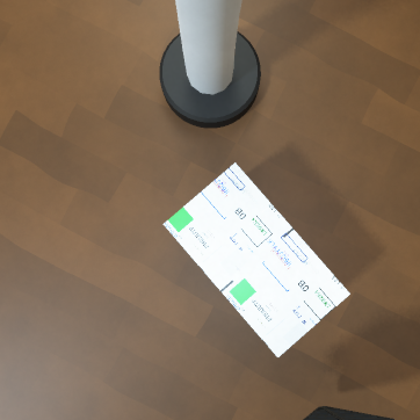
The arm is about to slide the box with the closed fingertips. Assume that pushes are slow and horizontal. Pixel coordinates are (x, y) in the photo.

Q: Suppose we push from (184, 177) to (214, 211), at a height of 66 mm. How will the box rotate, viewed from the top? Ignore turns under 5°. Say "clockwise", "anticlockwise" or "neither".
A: neither
